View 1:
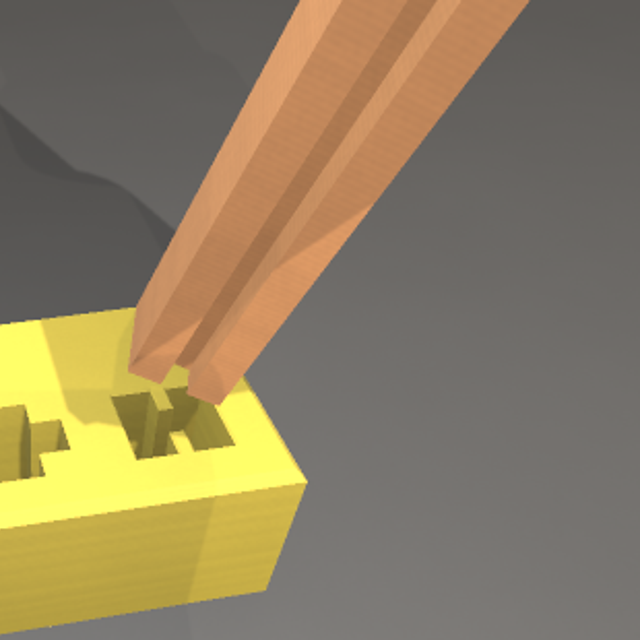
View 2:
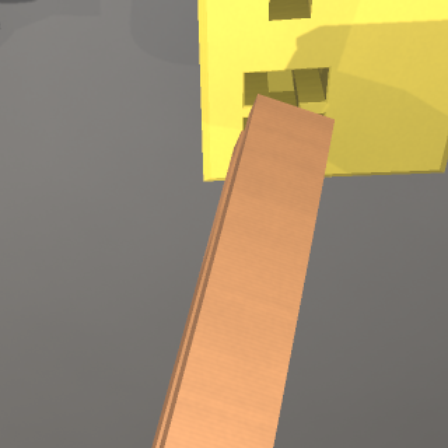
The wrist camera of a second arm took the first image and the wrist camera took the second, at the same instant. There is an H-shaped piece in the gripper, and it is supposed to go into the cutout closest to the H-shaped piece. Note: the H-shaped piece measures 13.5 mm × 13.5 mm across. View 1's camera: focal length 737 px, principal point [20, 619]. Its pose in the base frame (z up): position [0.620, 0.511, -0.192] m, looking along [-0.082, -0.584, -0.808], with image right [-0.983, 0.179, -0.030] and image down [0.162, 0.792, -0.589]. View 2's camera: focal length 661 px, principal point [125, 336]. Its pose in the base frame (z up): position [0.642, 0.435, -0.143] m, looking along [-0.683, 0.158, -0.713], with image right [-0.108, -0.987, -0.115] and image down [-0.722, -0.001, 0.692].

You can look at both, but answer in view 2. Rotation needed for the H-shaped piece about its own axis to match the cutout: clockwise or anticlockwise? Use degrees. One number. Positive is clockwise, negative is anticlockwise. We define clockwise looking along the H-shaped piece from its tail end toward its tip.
-19
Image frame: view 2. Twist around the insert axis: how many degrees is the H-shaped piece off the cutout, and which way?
19°, clockwise
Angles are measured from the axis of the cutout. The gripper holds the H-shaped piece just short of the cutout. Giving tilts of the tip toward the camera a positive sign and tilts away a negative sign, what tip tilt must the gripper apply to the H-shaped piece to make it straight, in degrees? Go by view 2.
-15°
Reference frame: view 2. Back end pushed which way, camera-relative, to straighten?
Toward the camera.
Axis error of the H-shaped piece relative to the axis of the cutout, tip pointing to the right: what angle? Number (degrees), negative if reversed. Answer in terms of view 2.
14
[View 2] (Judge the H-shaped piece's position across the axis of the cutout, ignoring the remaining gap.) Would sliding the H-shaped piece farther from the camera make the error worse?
No
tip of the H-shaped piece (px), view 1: [176, 355]
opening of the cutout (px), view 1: [171, 418]
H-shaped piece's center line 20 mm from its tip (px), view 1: [259, 226]
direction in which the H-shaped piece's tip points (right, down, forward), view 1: [-0.30, 0.44, 0.85]
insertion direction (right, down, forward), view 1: [0.03, 0.59, 0.81]
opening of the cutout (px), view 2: [284, 110]
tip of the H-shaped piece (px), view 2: [281, 134]
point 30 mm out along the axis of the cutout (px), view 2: [294, 196]
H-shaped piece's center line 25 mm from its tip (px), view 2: [255, 248]
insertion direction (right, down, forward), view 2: [0.11, -0.69, 0.71]
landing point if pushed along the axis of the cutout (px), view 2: [278, 104]
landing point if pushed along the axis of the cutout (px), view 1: [165, 424]
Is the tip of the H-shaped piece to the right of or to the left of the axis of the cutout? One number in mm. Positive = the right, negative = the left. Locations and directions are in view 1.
-1
